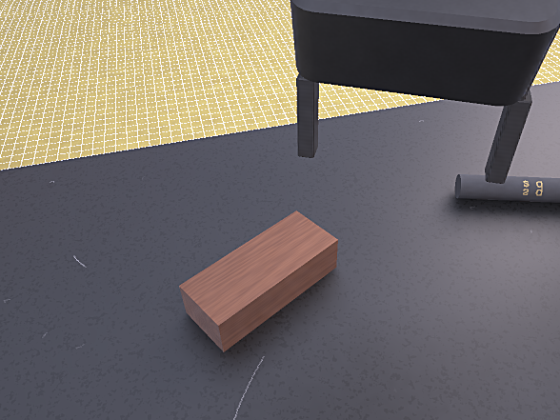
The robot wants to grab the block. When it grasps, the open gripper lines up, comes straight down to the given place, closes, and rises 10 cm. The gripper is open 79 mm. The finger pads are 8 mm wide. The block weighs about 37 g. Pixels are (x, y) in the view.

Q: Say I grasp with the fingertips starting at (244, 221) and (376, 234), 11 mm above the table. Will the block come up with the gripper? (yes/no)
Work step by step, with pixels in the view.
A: Way in: clear.
The fingers overlap it by 11 mm from their tips.
They meet a corner or a slope.
That's too steep for friction to hold.
Answer: no
